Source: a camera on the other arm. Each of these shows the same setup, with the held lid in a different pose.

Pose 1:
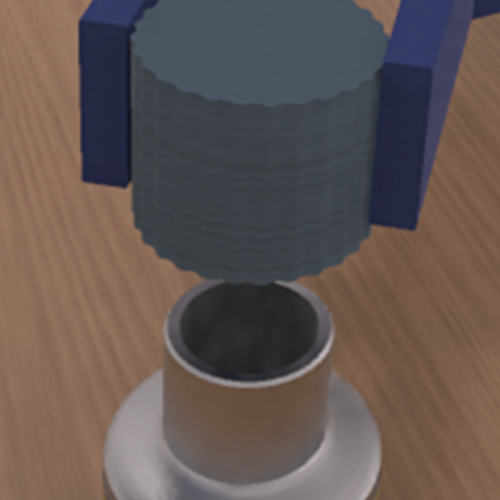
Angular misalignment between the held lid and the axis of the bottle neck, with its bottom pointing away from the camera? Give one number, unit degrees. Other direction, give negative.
0.0
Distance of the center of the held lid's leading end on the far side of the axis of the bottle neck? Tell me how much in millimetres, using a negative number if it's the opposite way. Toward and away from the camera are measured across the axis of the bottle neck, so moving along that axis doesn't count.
0.0
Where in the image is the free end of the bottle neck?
[249, 324]
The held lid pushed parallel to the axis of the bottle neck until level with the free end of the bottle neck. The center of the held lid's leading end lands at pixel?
[249, 324]

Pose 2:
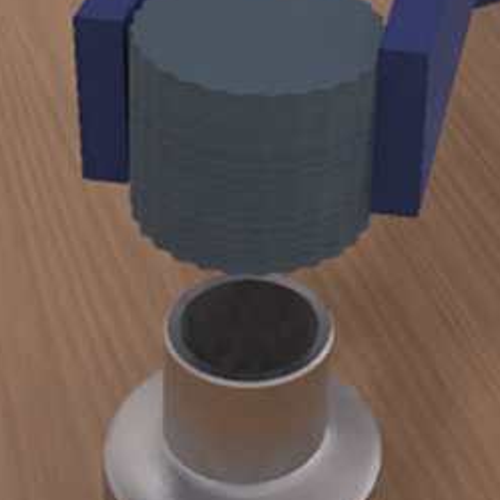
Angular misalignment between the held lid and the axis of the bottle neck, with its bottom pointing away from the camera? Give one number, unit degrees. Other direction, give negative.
-0.1
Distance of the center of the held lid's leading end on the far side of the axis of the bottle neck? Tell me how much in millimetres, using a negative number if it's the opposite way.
0.3
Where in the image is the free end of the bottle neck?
[249, 324]
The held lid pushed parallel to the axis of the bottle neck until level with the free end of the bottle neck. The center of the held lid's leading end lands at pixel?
[247, 322]

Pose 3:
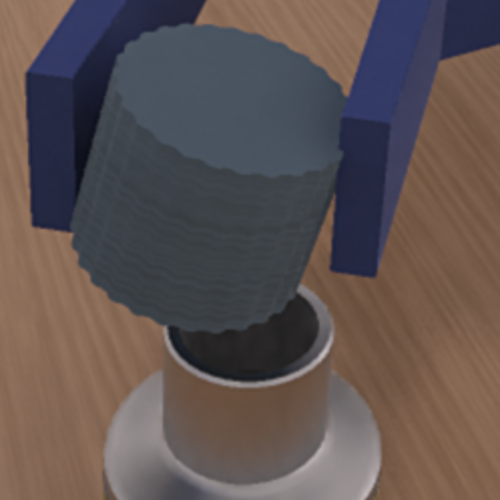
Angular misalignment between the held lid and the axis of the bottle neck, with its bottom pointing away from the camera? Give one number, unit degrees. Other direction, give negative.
3.2
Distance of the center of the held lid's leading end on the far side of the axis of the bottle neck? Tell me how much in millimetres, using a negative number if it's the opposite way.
2.3
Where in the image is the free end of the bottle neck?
[249, 324]
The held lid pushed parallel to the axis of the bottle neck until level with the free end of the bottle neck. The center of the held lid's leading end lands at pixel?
[187, 311]

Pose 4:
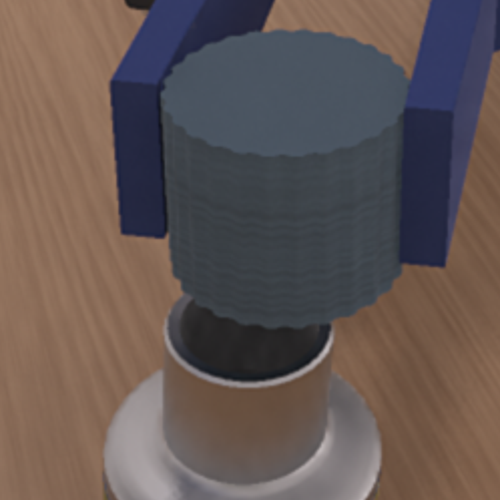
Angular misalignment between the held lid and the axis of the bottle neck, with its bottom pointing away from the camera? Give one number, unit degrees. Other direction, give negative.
-0.6
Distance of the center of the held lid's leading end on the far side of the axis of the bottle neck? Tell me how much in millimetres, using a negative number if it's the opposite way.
1.5
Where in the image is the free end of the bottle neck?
[249, 324]
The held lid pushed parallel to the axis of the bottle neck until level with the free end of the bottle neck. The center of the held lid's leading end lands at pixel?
[285, 317]

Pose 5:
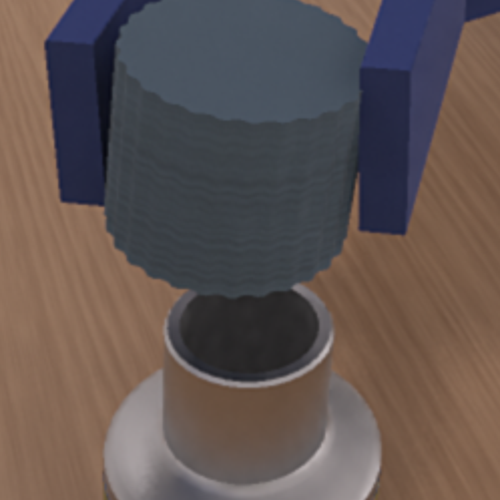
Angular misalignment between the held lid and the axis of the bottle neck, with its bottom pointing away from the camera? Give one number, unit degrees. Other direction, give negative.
1.1
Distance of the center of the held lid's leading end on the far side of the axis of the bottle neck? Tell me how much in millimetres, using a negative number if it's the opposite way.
-0.2
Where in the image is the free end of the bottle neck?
[249, 324]
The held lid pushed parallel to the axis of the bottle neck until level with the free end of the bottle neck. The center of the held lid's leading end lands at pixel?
[223, 324]

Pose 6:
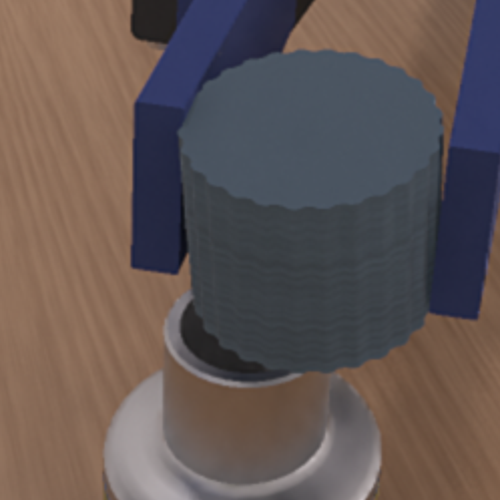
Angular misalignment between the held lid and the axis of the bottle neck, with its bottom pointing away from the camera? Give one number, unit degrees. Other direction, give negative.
4.3
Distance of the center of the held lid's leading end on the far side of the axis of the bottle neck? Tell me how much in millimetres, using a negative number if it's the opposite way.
-5.7
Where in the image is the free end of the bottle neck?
[249, 324]
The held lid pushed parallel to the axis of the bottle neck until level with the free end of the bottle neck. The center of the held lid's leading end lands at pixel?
[310, 359]

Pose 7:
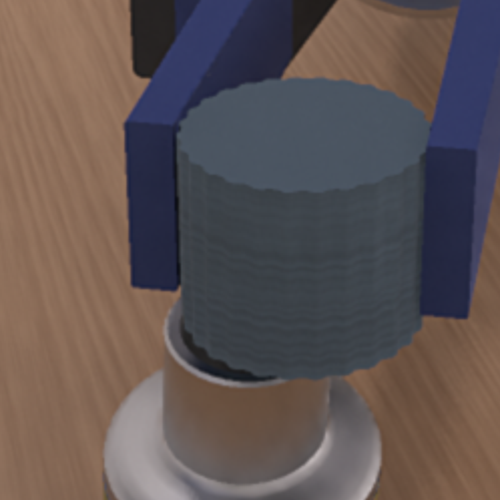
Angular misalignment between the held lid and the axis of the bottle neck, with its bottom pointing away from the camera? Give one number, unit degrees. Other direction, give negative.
-6.3
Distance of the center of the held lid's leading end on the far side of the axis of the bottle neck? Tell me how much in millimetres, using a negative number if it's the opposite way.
-5.7
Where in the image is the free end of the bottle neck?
[249, 324]
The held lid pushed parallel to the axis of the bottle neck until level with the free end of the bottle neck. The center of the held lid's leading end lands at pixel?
[301, 359]

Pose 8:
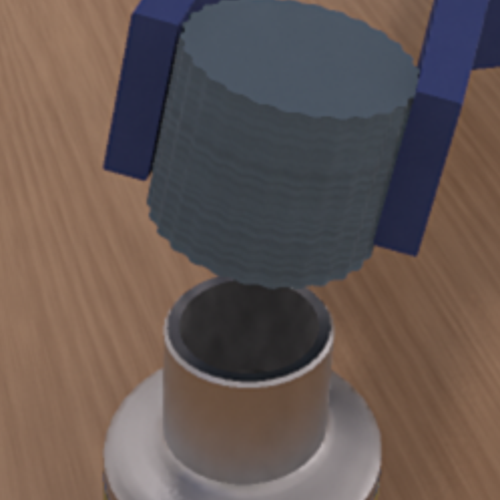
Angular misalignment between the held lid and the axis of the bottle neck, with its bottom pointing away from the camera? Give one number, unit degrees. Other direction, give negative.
-2.3
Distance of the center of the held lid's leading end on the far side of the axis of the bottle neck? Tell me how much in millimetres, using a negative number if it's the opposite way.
5.0
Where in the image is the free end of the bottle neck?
[249, 324]
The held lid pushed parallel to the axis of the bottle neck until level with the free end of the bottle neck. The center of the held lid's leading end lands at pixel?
[259, 297]
